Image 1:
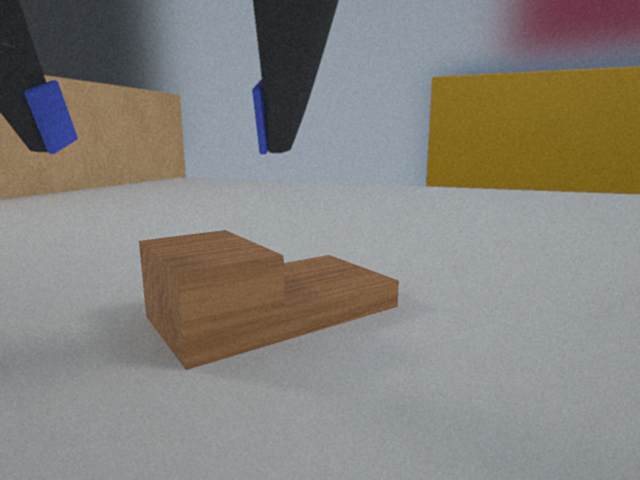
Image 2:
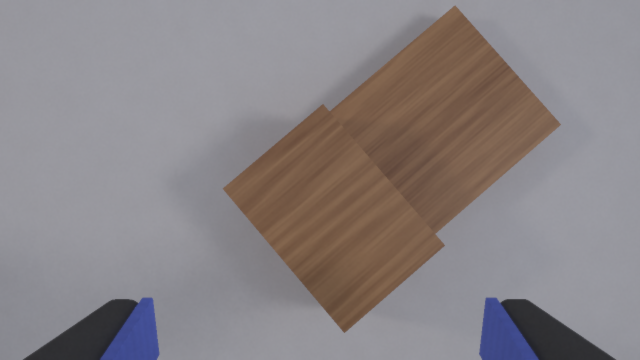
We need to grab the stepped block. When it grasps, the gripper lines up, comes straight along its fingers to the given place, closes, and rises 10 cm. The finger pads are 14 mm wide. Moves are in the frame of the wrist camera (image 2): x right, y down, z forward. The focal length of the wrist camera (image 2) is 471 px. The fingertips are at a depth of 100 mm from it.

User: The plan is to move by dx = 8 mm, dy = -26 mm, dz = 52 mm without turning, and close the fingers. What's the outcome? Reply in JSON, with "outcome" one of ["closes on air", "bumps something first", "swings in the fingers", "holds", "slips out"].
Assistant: {"outcome": "bumps something first"}

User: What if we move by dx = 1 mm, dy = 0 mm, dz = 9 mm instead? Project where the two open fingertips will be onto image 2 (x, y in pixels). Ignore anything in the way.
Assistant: (174, 313) and (470, 313)
